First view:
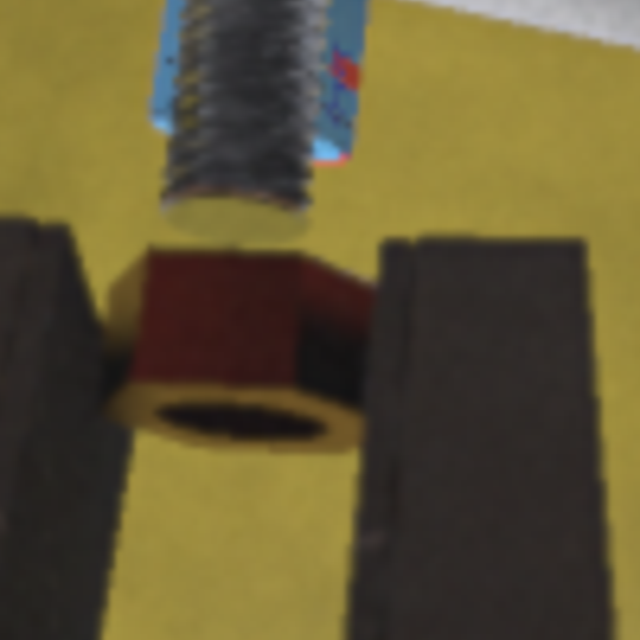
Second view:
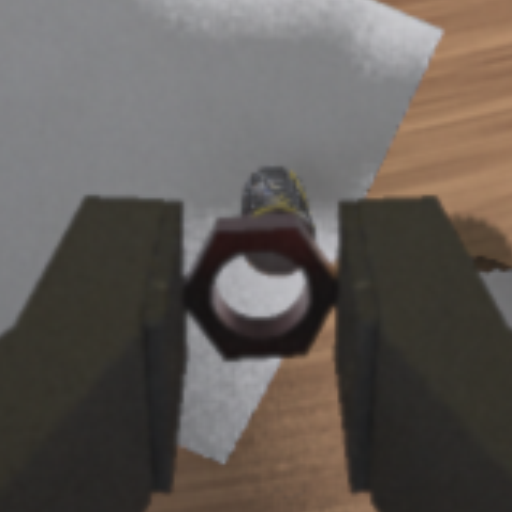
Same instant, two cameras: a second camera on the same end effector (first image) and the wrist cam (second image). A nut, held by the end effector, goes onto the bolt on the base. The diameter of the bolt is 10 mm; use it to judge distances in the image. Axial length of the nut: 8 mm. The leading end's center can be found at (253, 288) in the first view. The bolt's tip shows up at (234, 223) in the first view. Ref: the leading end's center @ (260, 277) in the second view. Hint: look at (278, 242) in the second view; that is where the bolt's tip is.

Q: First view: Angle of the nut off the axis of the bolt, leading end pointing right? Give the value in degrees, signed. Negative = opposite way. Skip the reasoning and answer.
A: 0.3
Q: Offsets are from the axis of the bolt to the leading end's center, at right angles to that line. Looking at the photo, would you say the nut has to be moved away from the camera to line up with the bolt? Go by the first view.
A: Yes
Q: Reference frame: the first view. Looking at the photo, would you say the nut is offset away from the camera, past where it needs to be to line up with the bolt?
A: No
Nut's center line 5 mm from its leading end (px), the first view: (246, 366)
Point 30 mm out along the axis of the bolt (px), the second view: (283, 307)
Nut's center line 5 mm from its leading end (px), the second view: (260, 287)
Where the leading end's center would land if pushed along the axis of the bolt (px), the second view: (260, 267)
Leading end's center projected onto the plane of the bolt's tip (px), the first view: (260, 206)
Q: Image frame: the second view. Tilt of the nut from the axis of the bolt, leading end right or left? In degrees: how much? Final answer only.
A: 0.3° left
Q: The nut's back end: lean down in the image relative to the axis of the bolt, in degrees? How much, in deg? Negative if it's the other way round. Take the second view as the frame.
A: -0.2
